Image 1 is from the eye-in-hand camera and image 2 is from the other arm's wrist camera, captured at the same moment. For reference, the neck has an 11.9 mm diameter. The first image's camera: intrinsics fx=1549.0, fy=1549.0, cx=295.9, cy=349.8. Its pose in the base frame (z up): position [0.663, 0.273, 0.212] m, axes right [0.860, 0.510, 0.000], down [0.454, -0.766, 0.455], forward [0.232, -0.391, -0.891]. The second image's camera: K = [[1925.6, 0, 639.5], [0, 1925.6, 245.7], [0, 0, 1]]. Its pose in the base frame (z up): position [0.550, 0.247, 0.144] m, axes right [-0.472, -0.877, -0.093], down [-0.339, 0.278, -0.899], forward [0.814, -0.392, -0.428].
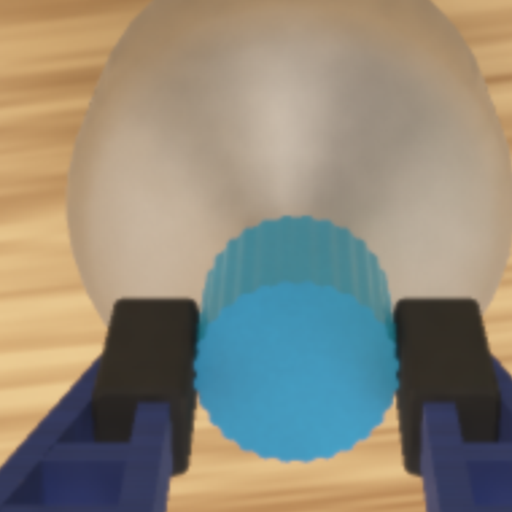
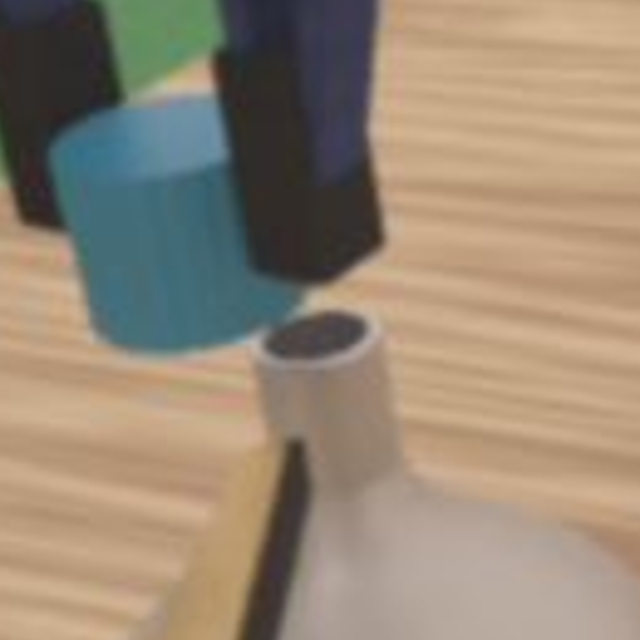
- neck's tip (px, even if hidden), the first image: [290, 364]
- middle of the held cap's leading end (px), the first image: [296, 302]
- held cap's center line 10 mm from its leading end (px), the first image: [296, 348]
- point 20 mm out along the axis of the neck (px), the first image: [289, 462]
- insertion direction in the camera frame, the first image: [0.00, -0.45, 0.89]
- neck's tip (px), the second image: [315, 335]
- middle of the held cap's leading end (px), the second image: [202, 301]
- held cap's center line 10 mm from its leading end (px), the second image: [178, 191]
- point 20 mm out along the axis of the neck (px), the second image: [276, 128]
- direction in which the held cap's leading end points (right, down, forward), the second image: [0.09, 0.90, 0.43]
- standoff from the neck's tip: 9 mm
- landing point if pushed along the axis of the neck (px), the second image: [222, 395]
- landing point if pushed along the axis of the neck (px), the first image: [296, 264]
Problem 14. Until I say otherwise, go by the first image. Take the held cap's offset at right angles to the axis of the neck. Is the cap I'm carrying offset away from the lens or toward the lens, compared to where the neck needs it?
It's offset toward the lens.
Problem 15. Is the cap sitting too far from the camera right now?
No
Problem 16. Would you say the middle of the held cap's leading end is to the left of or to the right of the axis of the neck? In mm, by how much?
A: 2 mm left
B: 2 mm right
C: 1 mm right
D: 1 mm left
C
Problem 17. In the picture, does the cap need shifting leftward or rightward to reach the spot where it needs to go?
It needs shifting leftward.
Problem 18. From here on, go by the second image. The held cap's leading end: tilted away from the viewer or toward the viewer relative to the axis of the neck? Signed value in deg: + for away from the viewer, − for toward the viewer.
0
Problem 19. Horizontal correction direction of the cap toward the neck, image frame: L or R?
R
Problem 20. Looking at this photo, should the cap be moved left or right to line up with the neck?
It should be moved right.
